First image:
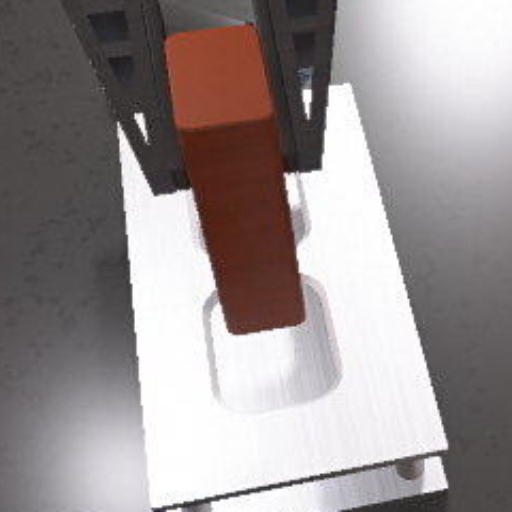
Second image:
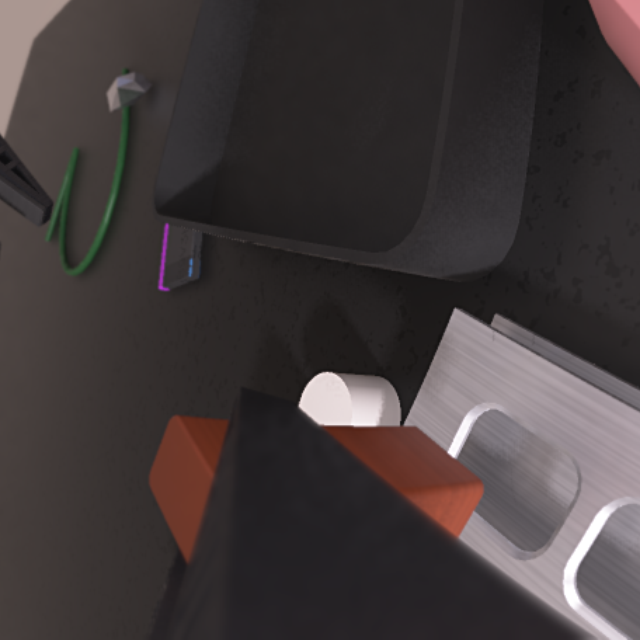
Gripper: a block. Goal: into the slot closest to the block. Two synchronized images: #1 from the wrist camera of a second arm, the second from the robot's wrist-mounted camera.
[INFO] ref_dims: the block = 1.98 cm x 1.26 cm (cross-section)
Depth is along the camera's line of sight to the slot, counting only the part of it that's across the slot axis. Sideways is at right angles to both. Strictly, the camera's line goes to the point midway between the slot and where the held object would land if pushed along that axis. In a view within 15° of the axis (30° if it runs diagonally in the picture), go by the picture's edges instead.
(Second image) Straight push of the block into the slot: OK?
Yes. It's lined up and straight, so push it straight in.

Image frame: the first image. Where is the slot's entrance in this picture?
[271, 340]

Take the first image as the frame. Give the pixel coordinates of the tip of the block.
[260, 284]

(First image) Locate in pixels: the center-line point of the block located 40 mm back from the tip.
[222, 94]

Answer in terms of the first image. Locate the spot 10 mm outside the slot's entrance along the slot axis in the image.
[264, 304]

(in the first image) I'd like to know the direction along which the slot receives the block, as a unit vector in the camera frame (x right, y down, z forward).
[-0.03, 0.61, 0.79]

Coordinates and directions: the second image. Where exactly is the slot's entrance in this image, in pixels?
[505, 480]

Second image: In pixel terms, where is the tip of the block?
[432, 483]

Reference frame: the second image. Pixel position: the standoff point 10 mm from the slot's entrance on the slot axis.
[469, 485]

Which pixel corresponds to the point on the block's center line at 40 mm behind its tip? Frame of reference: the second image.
[207, 492]

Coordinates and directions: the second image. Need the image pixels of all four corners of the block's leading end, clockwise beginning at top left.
[411, 421], [489, 484], [452, 549], [382, 480]

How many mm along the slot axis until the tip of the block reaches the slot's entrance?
17.5 mm

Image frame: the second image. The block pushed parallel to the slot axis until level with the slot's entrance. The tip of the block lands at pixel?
[498, 475]

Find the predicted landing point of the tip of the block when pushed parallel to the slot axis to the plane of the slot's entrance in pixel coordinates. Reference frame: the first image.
[272, 348]
